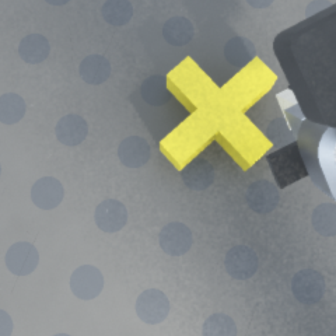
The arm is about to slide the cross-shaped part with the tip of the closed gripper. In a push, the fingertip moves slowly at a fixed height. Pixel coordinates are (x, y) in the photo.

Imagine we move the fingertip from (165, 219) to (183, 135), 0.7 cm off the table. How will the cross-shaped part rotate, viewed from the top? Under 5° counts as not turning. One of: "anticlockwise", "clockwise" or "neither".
clockwise
